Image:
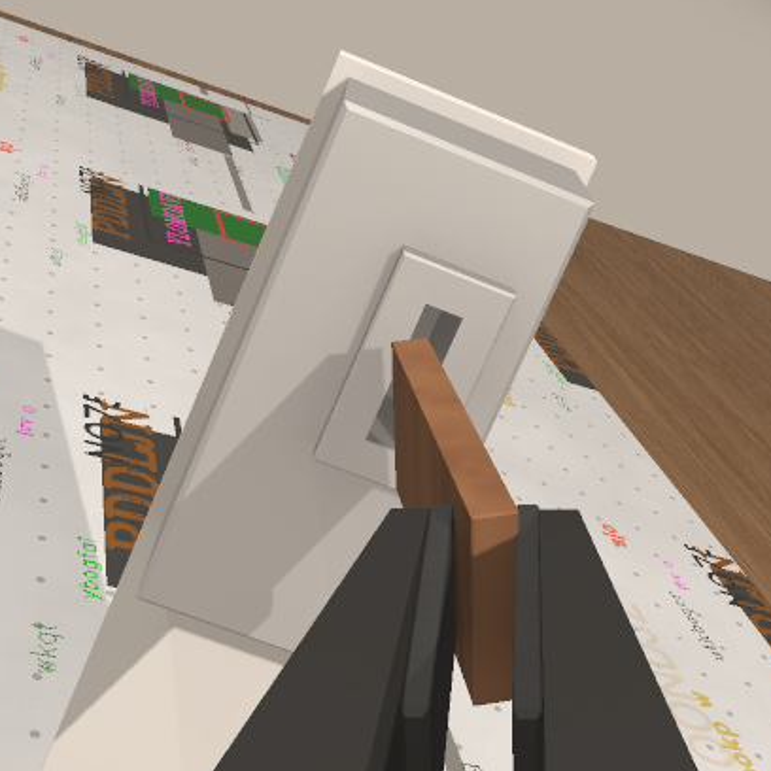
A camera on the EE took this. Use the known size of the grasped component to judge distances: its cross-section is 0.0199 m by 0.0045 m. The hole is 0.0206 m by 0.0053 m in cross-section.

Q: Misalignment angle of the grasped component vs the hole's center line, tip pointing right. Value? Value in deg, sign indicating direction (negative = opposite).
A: -9.5

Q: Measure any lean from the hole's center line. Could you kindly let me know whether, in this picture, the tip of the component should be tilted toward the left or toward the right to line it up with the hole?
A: The tip should be tilted toward the right.

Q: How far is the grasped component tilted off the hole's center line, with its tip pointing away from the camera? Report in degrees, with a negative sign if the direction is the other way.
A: -1.4

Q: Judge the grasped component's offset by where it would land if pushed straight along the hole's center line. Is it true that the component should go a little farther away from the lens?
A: No

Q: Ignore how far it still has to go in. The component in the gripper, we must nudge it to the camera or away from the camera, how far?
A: To the camera, 1 mm.

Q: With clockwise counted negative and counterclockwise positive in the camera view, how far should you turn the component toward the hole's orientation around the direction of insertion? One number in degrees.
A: -24.5°

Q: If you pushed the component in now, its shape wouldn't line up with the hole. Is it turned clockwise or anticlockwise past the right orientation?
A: It's turned anticlockwise past it.

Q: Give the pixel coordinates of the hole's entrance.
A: [413, 379]

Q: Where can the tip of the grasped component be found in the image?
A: [411, 413]

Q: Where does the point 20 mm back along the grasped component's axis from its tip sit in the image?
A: [443, 488]

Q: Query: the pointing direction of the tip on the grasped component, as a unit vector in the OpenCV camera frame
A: [-0.21, -0.22, 0.95]

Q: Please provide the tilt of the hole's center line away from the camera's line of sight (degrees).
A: 22.3

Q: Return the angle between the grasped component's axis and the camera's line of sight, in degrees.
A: 26.8

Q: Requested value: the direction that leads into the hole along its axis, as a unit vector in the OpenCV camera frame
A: [-0.04, -0.20, 0.98]

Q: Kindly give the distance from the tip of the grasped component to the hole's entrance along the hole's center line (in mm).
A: 8

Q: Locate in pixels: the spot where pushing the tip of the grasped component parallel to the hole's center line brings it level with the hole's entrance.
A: [410, 387]
